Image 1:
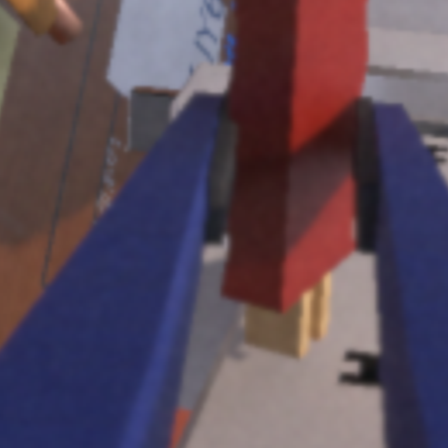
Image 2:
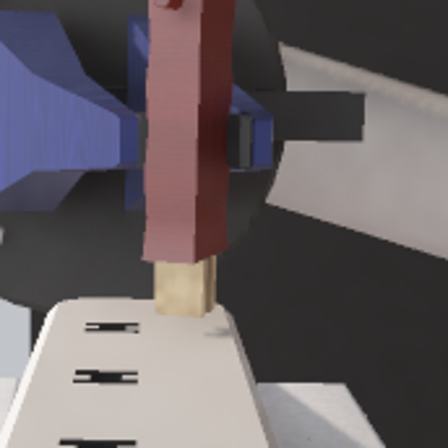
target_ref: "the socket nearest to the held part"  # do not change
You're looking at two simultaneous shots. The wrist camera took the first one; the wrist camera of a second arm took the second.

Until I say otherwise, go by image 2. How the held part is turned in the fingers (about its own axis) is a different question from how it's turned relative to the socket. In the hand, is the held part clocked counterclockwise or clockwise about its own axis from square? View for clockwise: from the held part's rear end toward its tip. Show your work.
Across its tip, its midline runs from (161, 310) to (208, 314)
Square in the fingers, that would run from (160, 312) to (208, 312)
So it's rolled about 26° clockwise
=> Clockwise

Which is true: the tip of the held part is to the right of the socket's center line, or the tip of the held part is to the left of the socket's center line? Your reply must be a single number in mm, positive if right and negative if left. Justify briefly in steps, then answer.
Tip at (184, 312), socket at (112, 327)
Gap along the axis ≈ 1.9 mm
Pushed straight in, it lands at (184, 329)
Its miss has a component of 71.9 px right
Scale that way ≈ 9.0 px/mm
Offset = 71.9 / 9.0 = 8.0 mm
=> +8.0

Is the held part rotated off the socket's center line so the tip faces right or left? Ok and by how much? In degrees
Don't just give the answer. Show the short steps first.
Tip at (184, 312)
30 mm back along its center line: (192, 34)
If it were straight, that would be at (191, 34)
The difference has a component of 0.6 px right
At about 9.37 px/mm, that's 0.6 / 9.37 = 0.1 mm
Its rear end leans asin(0.1 / 30) = 0° that way
=> 0 degrees

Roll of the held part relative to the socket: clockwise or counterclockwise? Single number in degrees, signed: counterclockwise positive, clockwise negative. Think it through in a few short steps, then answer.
Across its tip, its midline runs from (161, 310) to (208, 314)
Matched to the socket, that would run from (160, 311) to (209, 312)
So it's rolled about 18° clockwise
=> -18
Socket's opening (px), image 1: (375, 370)
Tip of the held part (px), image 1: (286, 339)
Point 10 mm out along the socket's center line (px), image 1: (383, 266)
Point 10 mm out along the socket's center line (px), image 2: (113, 237)
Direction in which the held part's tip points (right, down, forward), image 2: [-0.02, 0.98, 0.21]
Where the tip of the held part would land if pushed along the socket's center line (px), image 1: (285, 359)
